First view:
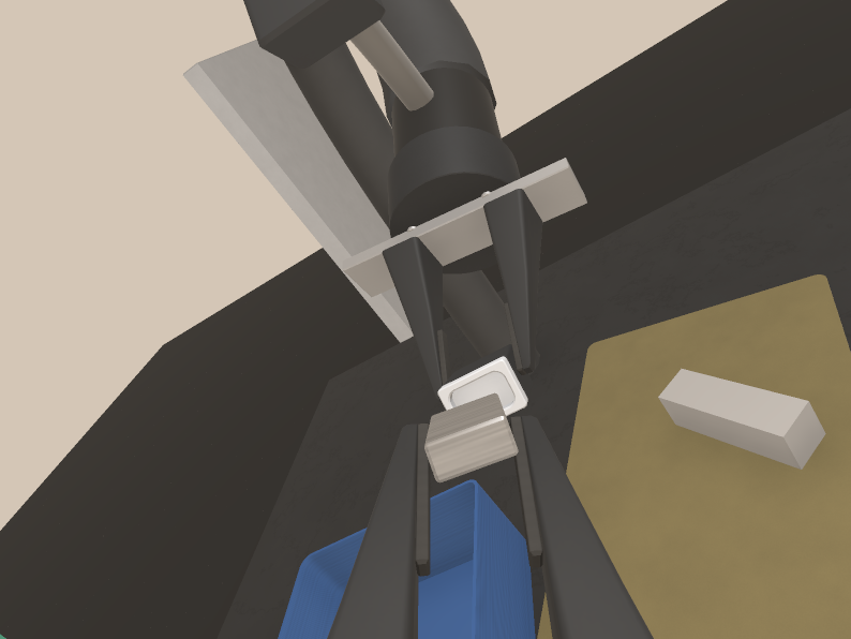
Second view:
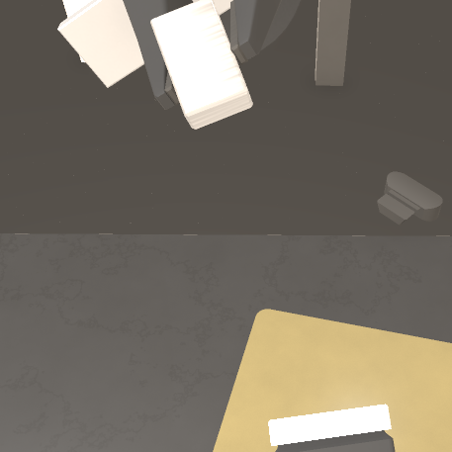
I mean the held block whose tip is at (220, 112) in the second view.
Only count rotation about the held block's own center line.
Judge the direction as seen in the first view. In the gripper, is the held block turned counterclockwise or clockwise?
Counterclockwise
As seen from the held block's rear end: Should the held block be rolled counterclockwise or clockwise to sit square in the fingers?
Clockwise
